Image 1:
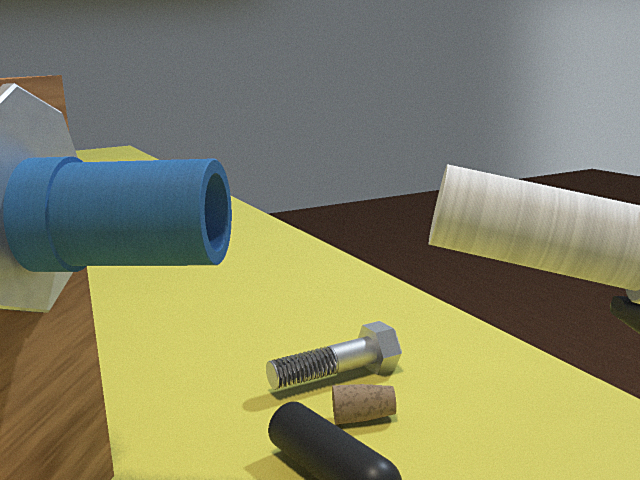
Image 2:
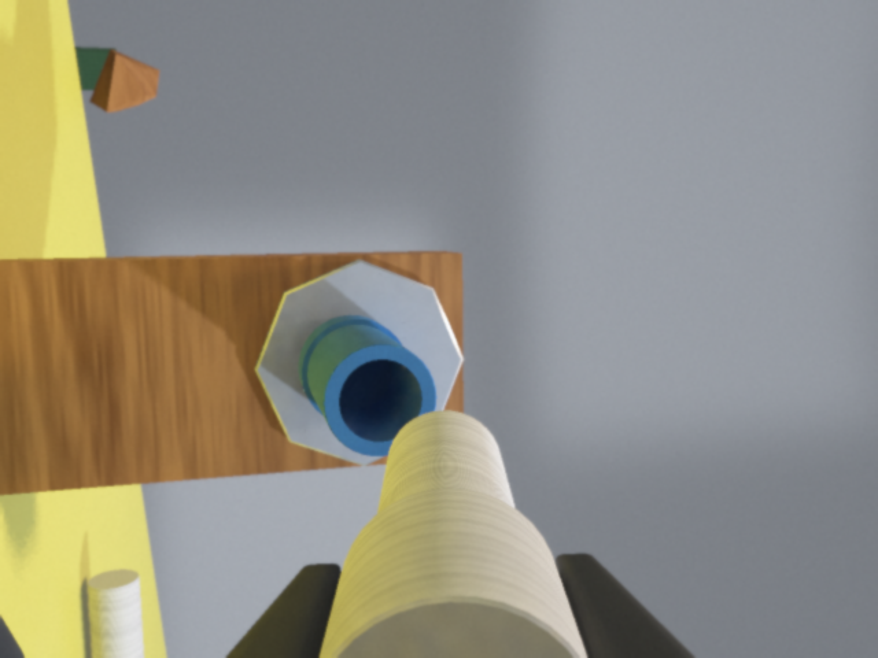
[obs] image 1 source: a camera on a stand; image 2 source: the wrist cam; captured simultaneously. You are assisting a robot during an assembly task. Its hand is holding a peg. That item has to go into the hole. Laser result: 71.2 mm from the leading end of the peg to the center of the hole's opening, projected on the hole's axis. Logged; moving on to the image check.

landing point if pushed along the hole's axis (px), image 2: (385,401)
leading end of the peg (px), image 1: (437,204)
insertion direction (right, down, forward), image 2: [-0.24, -0.12, 0.96]
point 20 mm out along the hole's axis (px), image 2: (393,415)
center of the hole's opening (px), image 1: (217,212)
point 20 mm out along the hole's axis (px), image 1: (276,211)
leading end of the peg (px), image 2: (444,466)
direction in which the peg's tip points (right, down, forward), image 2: [-0.01, -0.13, 0.99]
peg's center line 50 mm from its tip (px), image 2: (447,556)
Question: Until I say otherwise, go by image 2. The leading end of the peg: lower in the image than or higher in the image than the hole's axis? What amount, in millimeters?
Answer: 0 mm
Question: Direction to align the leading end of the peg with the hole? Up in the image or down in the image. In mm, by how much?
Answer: 0 mm
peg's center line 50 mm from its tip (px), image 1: (600,240)
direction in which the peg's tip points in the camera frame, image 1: [-0.97, -0.22, 0.10]
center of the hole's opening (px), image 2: (381,400)
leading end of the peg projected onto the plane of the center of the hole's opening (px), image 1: (216,208)
